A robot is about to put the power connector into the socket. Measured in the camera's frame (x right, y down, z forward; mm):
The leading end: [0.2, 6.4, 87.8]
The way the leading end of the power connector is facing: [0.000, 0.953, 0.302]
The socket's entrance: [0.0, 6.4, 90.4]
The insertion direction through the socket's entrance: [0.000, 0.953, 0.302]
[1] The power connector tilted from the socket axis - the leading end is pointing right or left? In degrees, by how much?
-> 0°

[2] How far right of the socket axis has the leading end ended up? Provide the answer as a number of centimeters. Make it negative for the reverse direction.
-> 0.02

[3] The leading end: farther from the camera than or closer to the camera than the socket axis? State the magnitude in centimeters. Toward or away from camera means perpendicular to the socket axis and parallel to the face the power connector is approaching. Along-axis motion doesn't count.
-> closer, 0.25 cm
